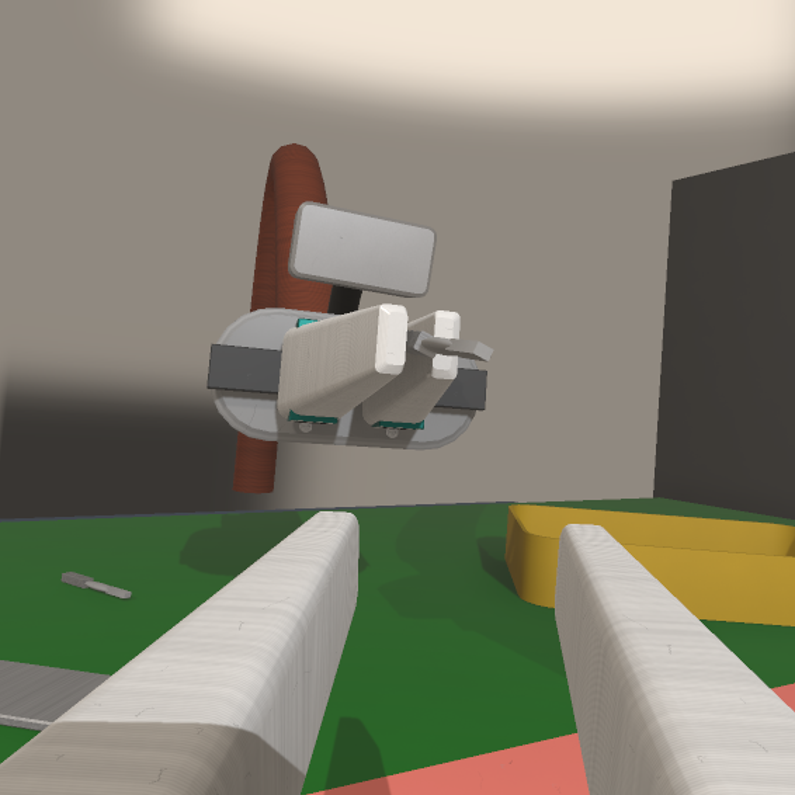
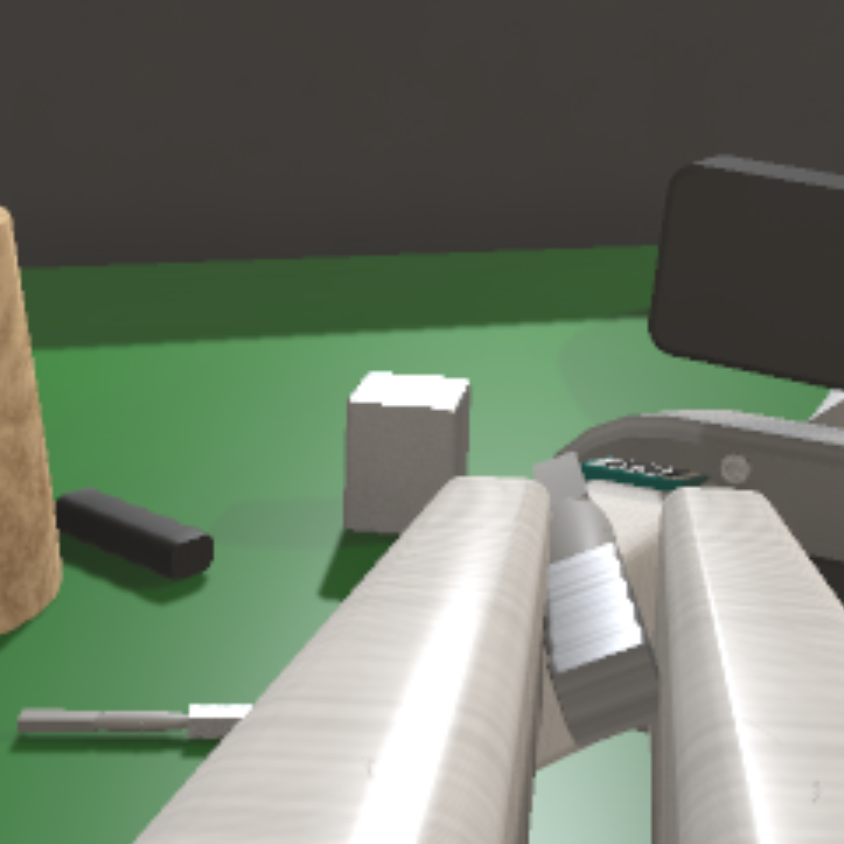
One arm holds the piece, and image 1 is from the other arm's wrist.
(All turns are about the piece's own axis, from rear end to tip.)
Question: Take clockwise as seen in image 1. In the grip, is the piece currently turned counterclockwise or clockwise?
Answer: Clockwise

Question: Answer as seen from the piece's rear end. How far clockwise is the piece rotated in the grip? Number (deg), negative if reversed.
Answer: -21

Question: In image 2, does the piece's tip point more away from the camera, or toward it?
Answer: Away

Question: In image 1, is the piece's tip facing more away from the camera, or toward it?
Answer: Toward

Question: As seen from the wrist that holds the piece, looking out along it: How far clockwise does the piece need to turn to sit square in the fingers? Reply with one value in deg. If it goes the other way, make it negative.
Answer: +21
